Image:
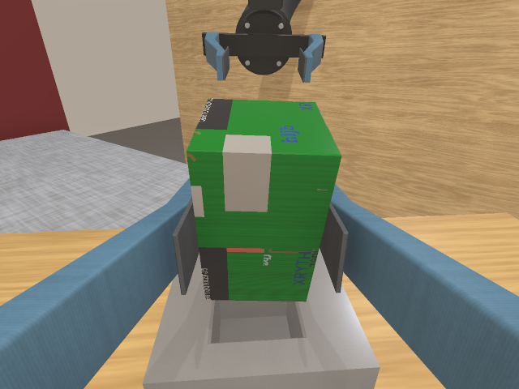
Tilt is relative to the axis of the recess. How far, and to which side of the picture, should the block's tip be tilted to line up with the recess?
2° to the right
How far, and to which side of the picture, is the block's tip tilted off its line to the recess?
2° to the left
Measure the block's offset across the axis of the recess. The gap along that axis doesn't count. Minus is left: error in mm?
0.7 mm
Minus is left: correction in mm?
-0.7 mm
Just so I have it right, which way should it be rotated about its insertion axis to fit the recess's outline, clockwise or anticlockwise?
Anticlockwise
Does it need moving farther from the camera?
Yes.
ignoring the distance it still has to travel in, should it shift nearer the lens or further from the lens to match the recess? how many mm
further from the lens, 2.0 mm
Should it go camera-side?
No.
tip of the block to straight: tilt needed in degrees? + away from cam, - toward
-11°
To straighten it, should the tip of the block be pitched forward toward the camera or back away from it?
The tip should be pitched forward toward the camera.
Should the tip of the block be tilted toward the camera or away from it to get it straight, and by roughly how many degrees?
Toward the camera, 11°
